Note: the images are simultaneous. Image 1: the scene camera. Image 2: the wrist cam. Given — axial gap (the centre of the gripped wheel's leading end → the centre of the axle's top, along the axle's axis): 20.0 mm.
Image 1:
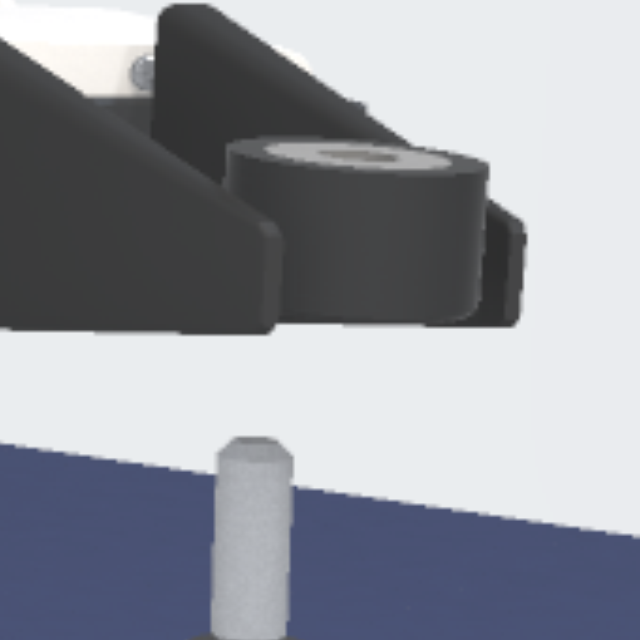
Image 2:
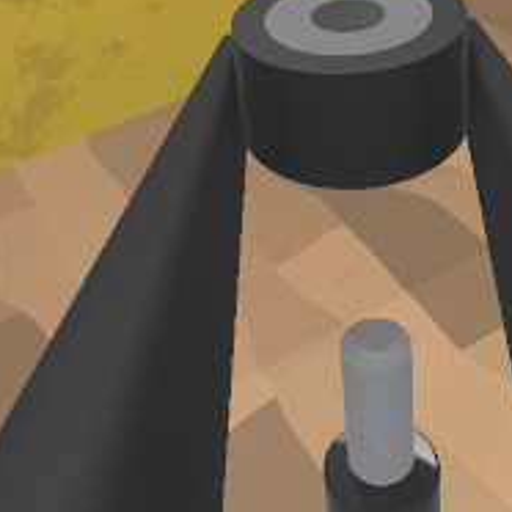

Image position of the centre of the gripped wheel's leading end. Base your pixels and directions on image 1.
(348, 302)
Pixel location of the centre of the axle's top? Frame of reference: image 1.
(255, 440)
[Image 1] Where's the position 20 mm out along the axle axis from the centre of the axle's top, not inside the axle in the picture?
(261, 280)
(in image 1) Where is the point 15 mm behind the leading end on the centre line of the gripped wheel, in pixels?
(357, 175)
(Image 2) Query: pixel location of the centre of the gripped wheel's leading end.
(355, 126)
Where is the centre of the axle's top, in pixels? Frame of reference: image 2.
(375, 334)
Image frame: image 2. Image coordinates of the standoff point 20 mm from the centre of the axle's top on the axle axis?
(370, 216)
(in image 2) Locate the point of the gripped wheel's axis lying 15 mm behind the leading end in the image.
(349, 30)
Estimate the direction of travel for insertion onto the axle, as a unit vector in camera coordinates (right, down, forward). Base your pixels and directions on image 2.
[0.07, 0.86, 0.51]
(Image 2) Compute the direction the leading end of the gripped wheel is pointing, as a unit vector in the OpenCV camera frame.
[0.08, 0.87, 0.48]
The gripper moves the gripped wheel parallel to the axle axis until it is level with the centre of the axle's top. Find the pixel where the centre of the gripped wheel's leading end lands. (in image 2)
(360, 237)
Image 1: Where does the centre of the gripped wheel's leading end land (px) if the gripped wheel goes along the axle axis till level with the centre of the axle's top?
(341, 469)
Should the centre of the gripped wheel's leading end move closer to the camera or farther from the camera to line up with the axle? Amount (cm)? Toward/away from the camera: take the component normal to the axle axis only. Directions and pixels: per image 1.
Farther, 1.60 cm
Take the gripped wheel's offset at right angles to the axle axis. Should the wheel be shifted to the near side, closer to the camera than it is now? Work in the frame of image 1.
No
